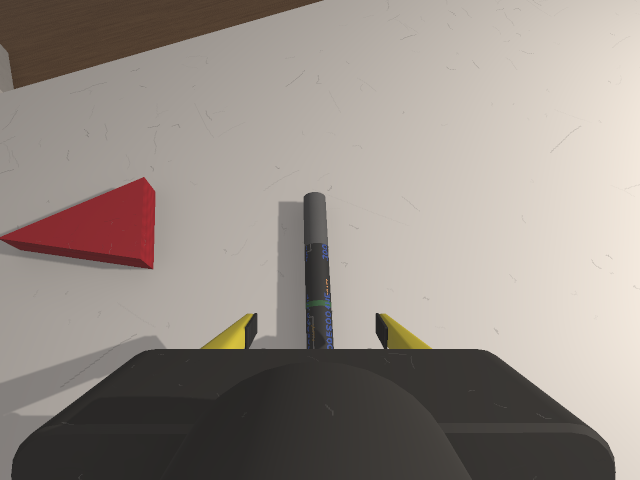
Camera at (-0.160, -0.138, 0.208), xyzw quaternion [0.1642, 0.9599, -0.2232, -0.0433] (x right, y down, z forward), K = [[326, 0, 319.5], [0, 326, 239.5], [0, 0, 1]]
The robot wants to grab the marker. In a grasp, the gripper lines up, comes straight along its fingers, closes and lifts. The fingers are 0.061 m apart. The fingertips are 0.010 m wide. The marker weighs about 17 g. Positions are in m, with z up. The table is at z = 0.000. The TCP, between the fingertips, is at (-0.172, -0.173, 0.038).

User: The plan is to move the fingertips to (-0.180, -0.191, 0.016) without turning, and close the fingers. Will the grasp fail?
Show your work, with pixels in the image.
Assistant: Open fingertips: (268, 297) and (369, 297)
Their height above the table: 0.016 m
Way in: clear.
The fingers overlap it by 0.003 m from their tips.
They meet a corner or a slope.
That's too steep for friction to hold.
Answer: Yes
